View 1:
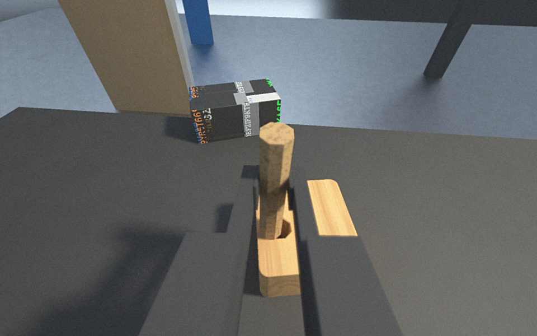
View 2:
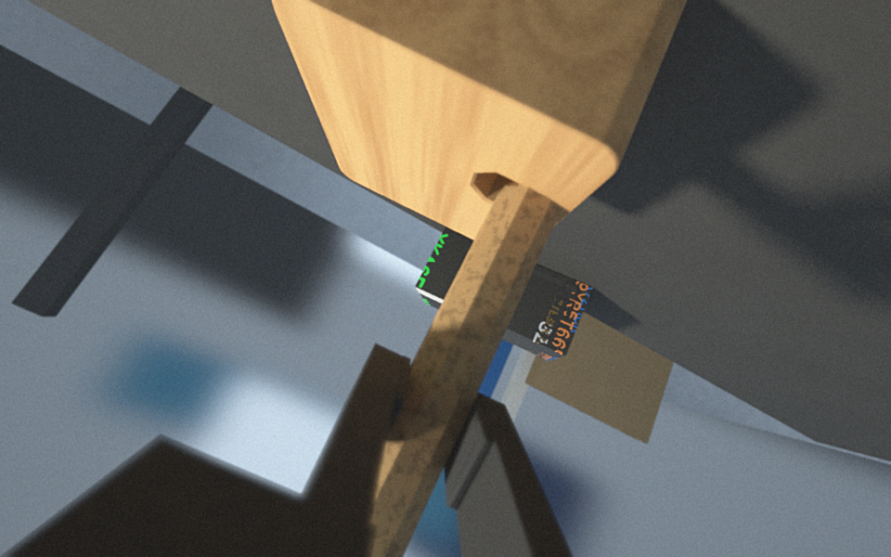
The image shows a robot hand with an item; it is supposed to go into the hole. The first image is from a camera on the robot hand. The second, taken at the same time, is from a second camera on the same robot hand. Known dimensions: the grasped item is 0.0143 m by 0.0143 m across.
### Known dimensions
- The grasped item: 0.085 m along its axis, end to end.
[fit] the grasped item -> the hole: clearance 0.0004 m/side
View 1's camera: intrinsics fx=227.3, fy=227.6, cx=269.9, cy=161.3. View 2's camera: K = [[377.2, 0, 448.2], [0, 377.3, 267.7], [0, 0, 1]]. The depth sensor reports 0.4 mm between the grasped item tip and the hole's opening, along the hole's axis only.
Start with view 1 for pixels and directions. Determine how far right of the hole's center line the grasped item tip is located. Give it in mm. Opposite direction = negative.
-6

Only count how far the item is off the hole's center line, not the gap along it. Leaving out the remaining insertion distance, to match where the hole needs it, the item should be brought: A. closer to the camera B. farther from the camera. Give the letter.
B

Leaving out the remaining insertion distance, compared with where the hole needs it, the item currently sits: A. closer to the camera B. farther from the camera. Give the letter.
A

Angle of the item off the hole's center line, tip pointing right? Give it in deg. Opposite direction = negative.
-1

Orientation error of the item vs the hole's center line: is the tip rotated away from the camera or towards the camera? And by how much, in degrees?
Away, 1°

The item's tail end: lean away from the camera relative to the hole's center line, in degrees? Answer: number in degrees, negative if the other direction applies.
-1
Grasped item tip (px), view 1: (270, 229)
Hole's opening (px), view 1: (279, 227)
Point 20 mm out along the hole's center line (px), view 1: (280, 211)
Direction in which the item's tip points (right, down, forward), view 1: [-0.03, 0.70, 0.72]
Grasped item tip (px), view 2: (527, 205)
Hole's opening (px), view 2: (502, 193)
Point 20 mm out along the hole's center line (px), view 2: (467, 264)
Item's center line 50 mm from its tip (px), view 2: (432, 401)
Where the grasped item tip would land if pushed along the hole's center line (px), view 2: (527, 203)
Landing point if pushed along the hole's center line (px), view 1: (270, 230)

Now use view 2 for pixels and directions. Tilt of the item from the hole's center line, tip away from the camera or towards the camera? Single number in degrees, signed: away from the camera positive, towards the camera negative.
1
